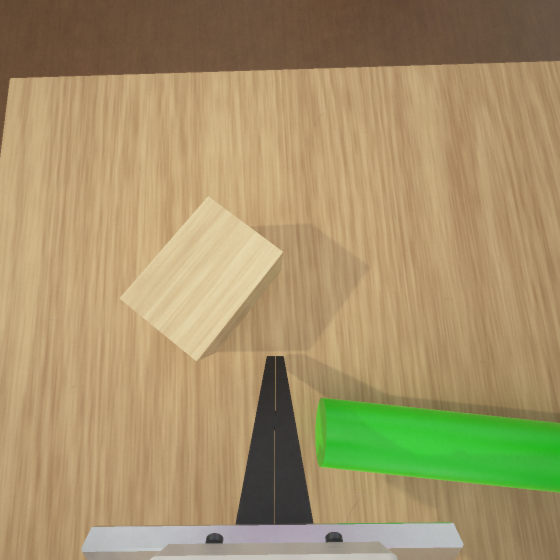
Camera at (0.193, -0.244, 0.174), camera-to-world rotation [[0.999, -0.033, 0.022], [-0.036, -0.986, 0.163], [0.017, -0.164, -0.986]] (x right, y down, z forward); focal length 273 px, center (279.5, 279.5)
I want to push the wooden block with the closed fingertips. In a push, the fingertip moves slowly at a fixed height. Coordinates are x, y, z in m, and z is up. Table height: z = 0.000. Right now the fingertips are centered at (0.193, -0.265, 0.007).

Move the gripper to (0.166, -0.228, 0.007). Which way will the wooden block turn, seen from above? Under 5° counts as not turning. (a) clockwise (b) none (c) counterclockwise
b

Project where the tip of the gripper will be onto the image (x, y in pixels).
(229, 299)

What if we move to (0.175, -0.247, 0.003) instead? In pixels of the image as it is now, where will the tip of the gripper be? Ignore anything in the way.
(244, 330)

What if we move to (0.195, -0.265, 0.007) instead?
(278, 360)

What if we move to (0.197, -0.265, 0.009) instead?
(281, 360)

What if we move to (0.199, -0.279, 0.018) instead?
(287, 389)
